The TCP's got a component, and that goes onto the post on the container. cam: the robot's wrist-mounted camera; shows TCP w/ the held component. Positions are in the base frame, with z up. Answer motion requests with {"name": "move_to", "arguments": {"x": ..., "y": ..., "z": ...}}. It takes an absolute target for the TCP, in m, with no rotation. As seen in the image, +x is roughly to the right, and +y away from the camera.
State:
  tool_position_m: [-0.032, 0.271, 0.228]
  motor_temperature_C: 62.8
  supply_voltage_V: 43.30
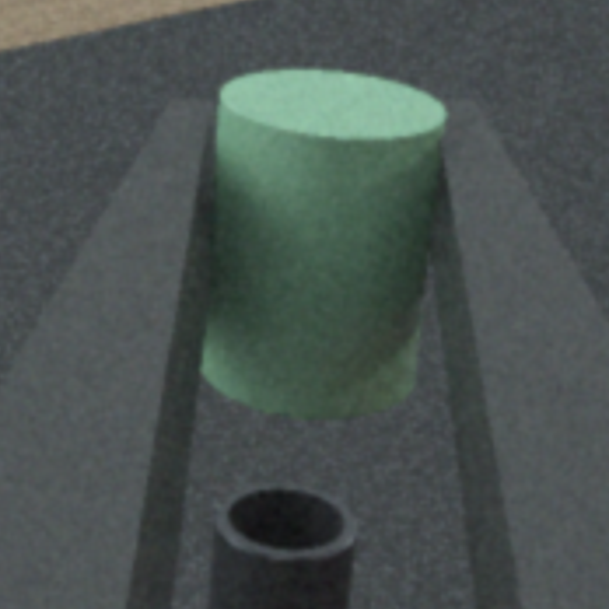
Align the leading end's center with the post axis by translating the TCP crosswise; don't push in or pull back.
{"name": "move_to", "arguments": {"x": -0.032, "y": 0.271, "z": 0.228}}

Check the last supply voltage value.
43.30 V
